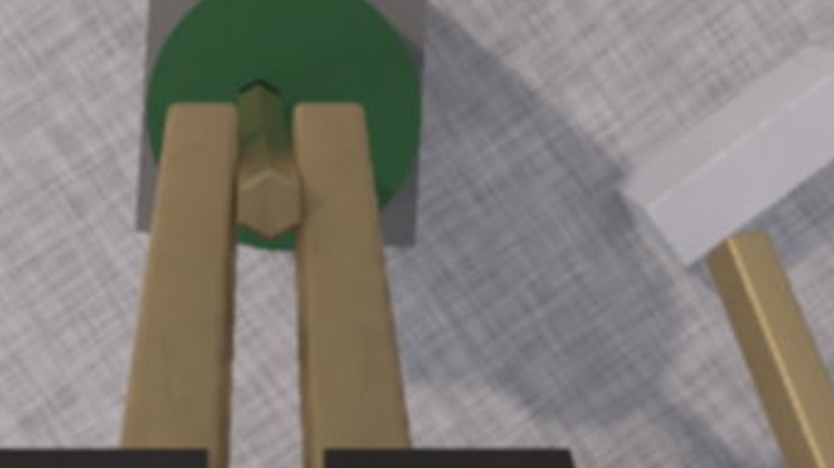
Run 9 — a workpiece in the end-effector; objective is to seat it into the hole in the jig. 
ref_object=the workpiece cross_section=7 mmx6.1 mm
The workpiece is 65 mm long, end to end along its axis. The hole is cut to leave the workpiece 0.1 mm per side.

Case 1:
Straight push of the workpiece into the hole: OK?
No. Twist the workpiece 3° clockwise, as seen from its back end. Then guide it straight in.
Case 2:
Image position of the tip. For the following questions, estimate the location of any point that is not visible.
(258, 106)
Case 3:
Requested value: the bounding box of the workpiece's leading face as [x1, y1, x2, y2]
[241, 87, 275, 124]
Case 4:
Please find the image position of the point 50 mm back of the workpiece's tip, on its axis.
(265, 173)
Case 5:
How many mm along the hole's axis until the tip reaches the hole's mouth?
Unclear from nearly end-on: about 2 to 21 mm. A look from the side would help.
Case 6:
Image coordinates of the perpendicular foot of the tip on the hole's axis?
(258, 106)
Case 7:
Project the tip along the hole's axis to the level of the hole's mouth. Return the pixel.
(258, 101)
